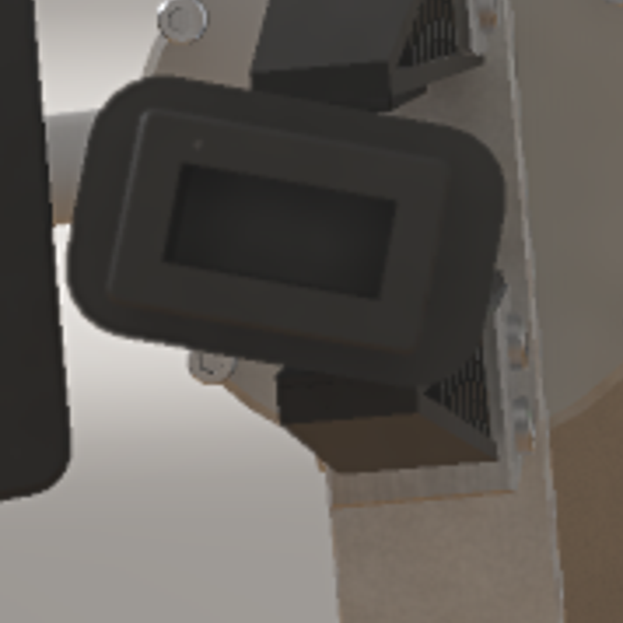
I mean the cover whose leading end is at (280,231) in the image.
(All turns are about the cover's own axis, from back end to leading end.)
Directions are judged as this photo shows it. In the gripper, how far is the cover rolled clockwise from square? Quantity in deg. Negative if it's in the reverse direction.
16
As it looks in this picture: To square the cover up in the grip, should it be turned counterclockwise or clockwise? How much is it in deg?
Counterclockwise, 16 degrees
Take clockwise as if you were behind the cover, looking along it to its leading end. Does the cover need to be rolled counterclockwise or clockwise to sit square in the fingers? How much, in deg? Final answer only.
Clockwise, 16 degrees
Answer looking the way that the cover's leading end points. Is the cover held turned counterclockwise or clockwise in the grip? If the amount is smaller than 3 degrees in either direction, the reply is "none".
Counterclockwise
